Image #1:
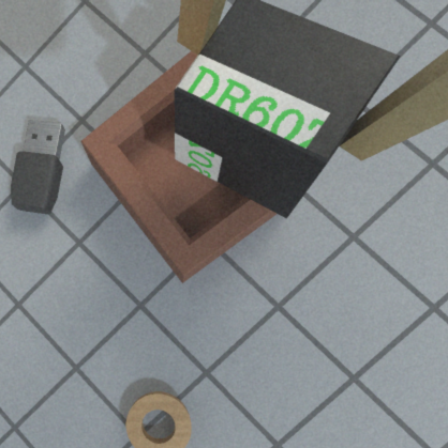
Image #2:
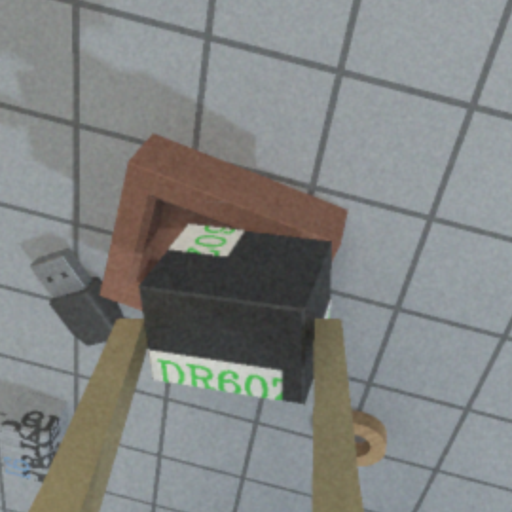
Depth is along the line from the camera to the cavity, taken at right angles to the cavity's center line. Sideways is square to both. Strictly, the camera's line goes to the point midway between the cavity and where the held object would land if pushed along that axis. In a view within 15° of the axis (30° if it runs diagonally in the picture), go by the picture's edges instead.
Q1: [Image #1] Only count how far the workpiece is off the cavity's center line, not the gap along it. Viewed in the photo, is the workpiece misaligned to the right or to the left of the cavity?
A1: Right

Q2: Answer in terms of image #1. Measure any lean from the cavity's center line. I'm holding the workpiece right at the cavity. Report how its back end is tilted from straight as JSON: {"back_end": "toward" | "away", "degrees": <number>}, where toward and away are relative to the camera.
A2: {"back_end": "away", "degrees": 4.6}

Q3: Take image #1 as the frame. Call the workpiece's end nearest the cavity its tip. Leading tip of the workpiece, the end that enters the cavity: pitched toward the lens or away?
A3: Toward the lens

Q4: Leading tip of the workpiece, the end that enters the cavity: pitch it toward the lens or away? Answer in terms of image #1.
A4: Away

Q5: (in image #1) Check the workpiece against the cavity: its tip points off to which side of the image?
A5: Right

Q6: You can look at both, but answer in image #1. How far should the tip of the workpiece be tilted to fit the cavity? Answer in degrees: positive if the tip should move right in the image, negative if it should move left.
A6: -2.4°

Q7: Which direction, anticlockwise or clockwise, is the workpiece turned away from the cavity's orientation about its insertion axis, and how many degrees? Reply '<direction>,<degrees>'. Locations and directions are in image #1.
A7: anticlockwise,19.9
